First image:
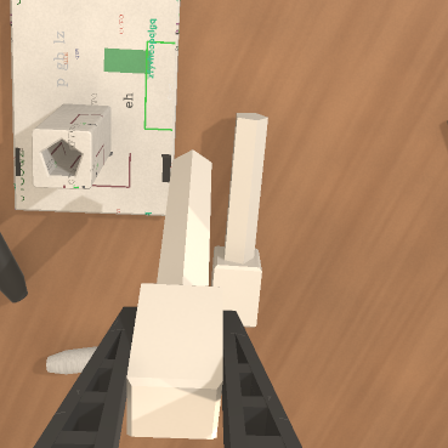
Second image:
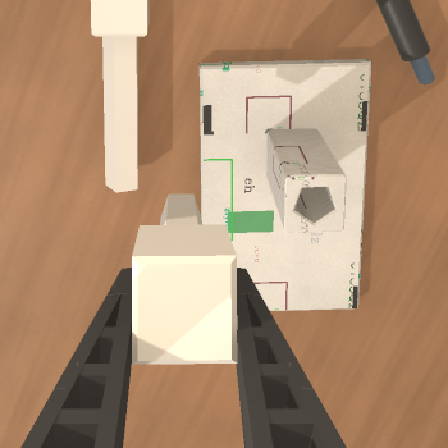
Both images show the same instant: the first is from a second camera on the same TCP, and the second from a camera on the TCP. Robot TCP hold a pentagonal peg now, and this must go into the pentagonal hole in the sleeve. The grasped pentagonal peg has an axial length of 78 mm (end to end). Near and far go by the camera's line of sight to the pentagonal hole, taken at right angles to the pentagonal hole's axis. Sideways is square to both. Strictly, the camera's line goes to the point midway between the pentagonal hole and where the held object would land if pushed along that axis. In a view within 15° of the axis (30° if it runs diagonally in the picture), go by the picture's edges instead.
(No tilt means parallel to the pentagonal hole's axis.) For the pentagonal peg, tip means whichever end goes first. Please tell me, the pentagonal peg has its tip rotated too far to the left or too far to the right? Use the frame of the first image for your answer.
Too far to the left.
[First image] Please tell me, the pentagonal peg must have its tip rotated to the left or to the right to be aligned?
To the right.
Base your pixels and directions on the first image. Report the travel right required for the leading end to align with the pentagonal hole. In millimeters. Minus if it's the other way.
-35.9
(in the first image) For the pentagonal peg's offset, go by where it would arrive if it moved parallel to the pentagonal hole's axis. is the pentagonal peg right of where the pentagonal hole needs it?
yes
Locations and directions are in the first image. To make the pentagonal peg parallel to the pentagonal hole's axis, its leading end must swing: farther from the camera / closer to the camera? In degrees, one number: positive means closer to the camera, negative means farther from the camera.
-16
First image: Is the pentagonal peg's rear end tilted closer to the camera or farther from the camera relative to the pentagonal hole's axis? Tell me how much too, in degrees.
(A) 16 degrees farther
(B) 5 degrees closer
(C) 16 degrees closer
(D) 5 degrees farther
A
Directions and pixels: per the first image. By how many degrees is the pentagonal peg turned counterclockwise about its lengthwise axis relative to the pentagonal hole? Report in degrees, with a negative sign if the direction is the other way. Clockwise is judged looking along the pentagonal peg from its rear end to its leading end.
-1
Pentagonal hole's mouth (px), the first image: (61, 160)
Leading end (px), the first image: (191, 166)
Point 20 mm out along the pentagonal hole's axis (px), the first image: (42, 182)
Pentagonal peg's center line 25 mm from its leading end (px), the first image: (187, 222)
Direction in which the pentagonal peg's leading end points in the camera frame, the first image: [-0.02, -0.49, 0.87]
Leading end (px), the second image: (180, 211)
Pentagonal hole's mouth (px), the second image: (315, 204)
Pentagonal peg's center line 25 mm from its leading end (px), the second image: (181, 232)
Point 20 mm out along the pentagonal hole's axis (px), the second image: (332, 242)
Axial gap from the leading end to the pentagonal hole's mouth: 1.6 mm
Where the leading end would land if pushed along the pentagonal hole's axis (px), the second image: (180, 208)
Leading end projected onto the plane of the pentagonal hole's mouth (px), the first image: (191, 164)
